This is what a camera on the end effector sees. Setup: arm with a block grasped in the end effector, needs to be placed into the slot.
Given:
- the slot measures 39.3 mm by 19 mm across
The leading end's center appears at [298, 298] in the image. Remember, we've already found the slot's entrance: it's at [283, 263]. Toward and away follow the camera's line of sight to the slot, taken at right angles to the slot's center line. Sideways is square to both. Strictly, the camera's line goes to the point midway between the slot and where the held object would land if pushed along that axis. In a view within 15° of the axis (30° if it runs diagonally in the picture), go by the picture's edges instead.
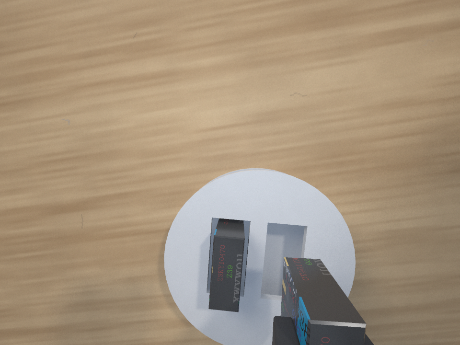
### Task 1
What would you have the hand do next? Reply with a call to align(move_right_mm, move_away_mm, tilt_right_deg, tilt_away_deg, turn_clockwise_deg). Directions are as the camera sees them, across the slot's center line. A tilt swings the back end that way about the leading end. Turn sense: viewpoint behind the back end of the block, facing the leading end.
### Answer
align(-0.2, -1.8, 2, -1, 3)
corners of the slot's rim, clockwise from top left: [267, 222], [307, 226], [298, 302], [260, 298]
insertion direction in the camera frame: [0.05, -0.09, 0.99]
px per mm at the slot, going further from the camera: 2.0
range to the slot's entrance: 10.9 cm
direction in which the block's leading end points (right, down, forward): [0.06, -0.12, 0.99]
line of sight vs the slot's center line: 31.4°
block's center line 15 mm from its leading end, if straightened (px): [313, 334]
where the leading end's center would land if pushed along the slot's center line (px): [285, 266]
